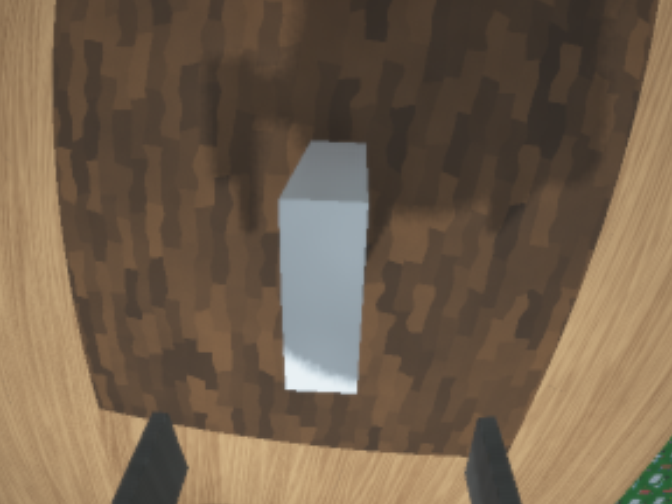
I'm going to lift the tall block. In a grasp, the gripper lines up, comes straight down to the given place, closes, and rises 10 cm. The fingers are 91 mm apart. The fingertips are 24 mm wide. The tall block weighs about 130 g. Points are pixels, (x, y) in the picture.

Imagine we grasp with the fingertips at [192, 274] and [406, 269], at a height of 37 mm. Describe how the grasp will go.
It's held firmly, and lifts cleanly.
